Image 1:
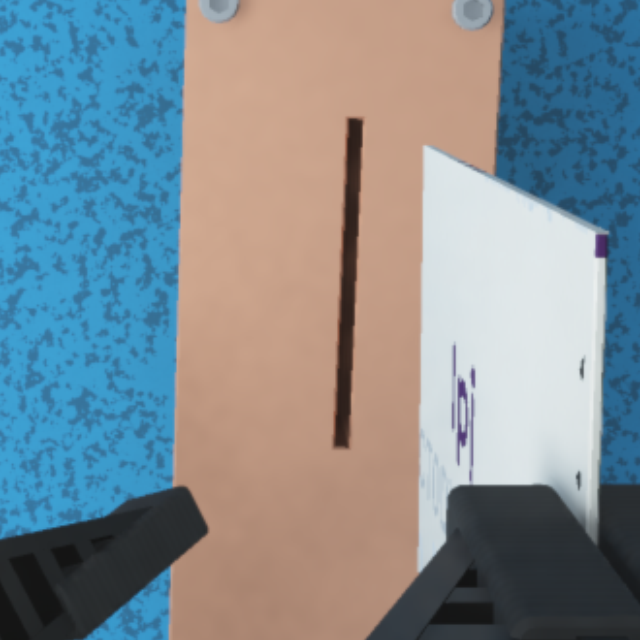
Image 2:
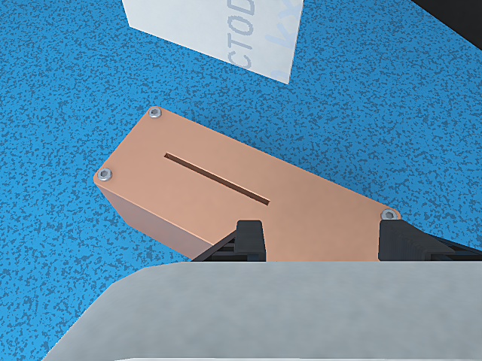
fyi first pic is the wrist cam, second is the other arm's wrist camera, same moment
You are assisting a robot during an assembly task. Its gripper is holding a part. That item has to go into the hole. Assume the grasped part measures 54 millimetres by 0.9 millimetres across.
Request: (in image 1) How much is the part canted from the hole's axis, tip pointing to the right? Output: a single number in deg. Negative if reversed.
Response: -2
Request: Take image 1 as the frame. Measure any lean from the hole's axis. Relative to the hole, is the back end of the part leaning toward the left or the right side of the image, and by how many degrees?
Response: Toward the right side, 2 degrees
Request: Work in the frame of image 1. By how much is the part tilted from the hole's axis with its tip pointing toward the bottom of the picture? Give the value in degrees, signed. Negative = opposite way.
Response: -1
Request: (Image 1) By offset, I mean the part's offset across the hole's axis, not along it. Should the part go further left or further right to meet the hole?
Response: left
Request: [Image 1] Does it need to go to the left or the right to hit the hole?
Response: left
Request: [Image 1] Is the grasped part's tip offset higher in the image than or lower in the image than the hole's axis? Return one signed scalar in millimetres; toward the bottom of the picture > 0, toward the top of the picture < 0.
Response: 0.4
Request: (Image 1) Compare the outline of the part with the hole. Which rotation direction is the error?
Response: Counterclockwise
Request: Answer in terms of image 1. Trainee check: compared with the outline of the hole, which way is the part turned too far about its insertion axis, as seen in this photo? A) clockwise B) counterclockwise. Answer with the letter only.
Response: B
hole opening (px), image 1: (348, 285)
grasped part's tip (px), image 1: (424, 362)
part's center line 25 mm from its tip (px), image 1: (455, 409)
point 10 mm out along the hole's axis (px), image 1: (352, 294)
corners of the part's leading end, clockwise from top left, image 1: (423, 156), (430, 156), (425, 560), (418, 560)
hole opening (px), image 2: (214, 177)
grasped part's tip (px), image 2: (205, 53)
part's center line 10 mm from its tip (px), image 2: (203, 25)
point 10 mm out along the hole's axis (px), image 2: (213, 166)
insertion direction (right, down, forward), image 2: [0.02, 0.48, 0.88]
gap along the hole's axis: 69.7 mm
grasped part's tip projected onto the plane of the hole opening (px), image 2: (220, 169)
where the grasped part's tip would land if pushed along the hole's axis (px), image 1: (378, 288)
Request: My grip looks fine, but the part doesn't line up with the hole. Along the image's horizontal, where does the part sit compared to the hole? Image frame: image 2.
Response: To the right of it.
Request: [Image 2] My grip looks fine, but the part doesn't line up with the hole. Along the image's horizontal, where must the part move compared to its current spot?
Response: To the left of it.
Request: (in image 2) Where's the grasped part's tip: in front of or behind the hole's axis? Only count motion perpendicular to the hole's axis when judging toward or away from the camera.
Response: behind
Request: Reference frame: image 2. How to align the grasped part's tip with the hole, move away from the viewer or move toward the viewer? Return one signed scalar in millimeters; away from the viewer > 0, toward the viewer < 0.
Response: -3.8
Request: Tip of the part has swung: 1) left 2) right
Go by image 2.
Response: 1
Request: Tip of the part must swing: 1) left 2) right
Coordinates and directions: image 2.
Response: 2
